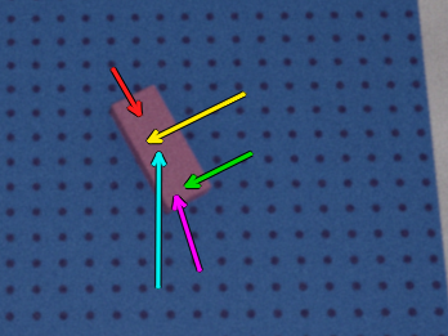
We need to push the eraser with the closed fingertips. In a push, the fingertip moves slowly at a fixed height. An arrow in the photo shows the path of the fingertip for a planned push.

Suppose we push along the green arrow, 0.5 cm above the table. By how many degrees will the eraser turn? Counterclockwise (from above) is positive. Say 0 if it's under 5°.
-17

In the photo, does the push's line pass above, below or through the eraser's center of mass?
Below it

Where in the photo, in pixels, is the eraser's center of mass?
(159, 149)

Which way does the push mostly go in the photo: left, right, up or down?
left
